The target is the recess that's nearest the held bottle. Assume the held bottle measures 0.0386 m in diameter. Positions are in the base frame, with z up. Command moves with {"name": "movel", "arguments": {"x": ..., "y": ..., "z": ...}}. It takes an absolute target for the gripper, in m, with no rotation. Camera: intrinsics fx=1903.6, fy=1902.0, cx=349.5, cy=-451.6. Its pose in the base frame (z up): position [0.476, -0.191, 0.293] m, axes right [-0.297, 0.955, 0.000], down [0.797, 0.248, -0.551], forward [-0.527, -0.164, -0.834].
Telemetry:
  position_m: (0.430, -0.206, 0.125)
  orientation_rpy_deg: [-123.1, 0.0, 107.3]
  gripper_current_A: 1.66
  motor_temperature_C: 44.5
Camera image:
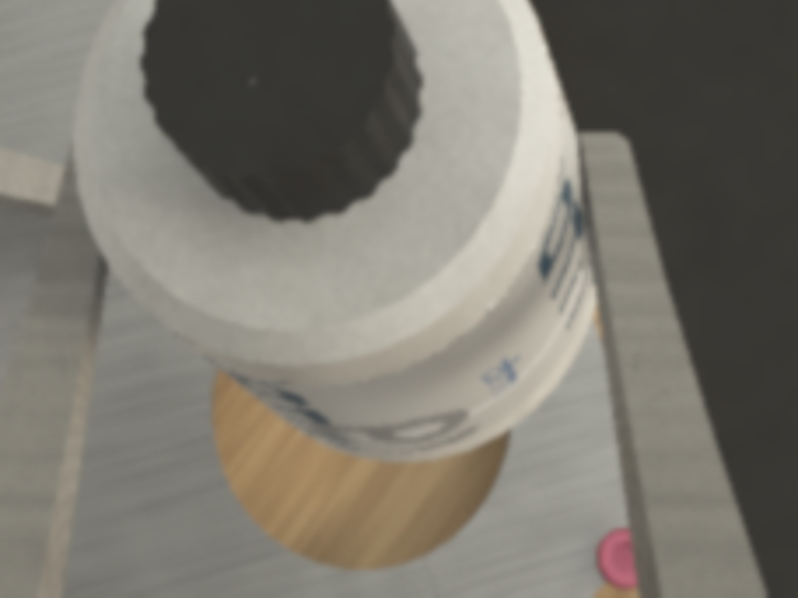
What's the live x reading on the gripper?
0.430
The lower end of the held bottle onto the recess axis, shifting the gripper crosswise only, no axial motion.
{"name": "movel", "arguments": {"x": 0.432, "y": -0.210, "z": 0.125}}
